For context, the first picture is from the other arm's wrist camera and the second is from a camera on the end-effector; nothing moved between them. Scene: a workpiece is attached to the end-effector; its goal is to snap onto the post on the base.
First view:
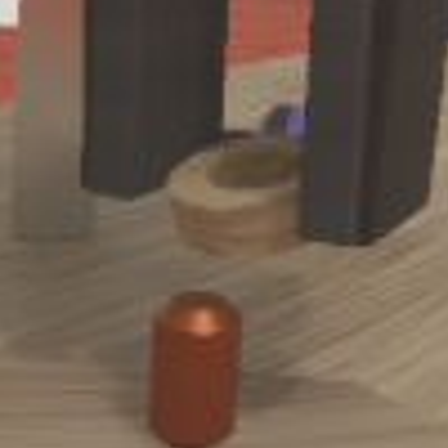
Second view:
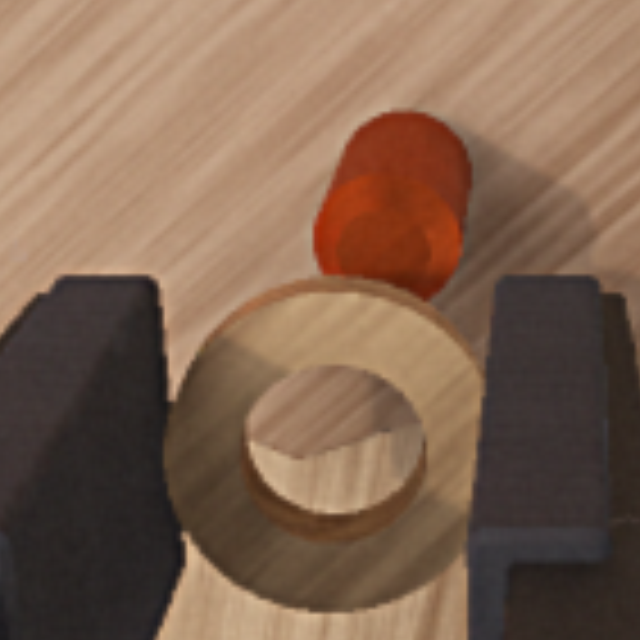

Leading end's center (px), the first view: (262, 217)
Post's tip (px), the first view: (199, 300)
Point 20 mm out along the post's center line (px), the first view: (209, 144)
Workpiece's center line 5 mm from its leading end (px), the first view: (256, 182)
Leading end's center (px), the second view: (336, 429)
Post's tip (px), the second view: (383, 253)
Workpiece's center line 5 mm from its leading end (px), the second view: (334, 448)
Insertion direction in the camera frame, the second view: [0.00, -0.37, 0.93]
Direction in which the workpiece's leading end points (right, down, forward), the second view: [-0.11, -0.16, 0.98]
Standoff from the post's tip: 8.9 mm
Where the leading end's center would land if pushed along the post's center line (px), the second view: (351, 373)
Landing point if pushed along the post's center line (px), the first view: (257, 282)
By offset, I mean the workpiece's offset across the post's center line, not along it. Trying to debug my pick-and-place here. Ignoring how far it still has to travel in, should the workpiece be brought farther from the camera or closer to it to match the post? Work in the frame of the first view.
Closer
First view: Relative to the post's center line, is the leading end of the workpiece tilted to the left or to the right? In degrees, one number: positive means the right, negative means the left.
12
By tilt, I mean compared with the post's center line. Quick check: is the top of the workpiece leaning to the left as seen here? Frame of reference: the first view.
Yes.
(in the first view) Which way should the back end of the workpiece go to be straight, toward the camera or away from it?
Away from the camera, by 8°.
